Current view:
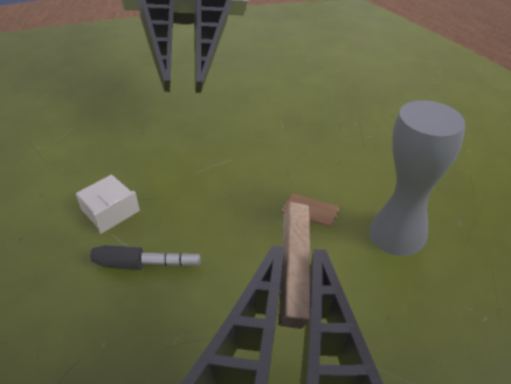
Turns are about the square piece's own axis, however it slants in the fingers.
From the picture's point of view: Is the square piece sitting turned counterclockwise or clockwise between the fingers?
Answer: clockwise
